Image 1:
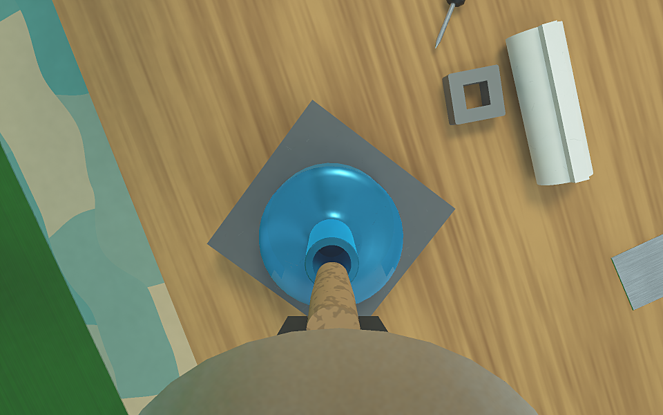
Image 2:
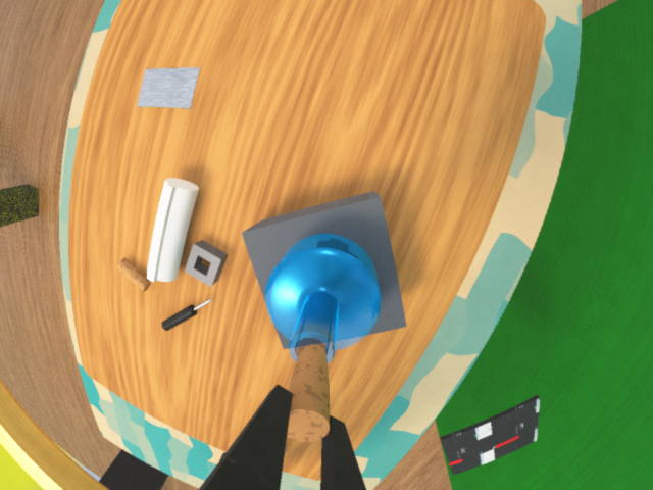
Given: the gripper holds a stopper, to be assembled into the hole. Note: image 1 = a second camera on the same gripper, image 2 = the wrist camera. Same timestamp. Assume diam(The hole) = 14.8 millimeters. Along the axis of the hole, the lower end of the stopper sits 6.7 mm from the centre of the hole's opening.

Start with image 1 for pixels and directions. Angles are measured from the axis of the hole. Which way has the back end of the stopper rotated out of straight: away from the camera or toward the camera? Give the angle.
Away from the camera, 5°
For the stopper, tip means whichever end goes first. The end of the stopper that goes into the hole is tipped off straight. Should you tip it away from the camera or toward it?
away
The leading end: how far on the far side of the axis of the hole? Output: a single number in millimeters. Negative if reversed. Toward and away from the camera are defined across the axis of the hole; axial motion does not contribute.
3.0
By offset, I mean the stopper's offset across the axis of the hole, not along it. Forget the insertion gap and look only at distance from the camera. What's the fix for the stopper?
Move it toward the camera.
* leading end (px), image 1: (332,277)
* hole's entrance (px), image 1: (331,264)
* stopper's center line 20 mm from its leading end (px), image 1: (332,300)
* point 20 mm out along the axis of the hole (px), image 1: (332,279)
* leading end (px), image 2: (313,356)
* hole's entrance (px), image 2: (311,351)
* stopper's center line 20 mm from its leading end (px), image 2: (309,385)
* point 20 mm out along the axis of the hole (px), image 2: (304,380)
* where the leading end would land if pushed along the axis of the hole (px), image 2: (315,347)
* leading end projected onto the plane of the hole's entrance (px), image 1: (331,272)
